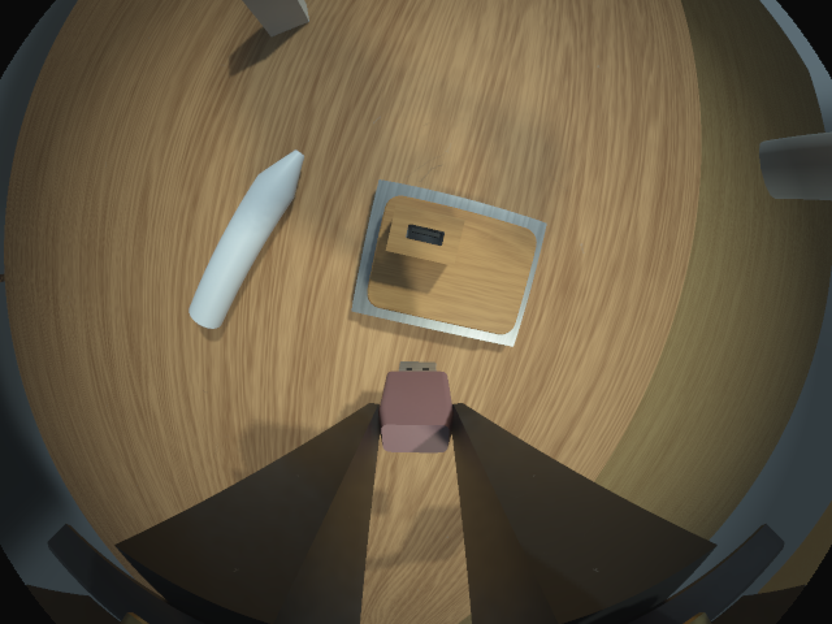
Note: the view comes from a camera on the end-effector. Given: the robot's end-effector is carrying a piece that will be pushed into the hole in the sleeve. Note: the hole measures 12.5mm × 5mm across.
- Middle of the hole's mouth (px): (425, 234)
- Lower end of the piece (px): (417, 367)
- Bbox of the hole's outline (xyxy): [405, 223, 445, 246]
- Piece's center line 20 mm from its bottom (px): (416, 399)
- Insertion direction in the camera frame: [0.01, -0.23, 0.97]
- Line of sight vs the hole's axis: 2°
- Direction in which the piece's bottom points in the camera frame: [0.02, -0.28, 0.96]

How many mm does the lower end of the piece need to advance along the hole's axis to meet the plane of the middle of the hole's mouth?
Hard to tell when looking along the axis: about 2 to 13 mm. A look from the side would settle it.
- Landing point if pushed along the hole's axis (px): (417, 357)

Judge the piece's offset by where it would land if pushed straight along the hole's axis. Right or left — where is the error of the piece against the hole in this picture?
Left

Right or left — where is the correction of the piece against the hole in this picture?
Right

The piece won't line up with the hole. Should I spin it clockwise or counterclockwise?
Spin it 13° clockwise.

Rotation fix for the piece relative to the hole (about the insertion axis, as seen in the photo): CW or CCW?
CW

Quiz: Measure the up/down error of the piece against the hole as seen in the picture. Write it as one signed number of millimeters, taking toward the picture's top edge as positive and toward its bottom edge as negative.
-44 mm

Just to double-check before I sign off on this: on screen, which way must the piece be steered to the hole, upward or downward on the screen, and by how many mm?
Upward, 44 mm

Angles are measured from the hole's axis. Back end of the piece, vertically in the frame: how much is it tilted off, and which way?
3°, down

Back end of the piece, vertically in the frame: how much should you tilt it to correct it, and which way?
3°, up
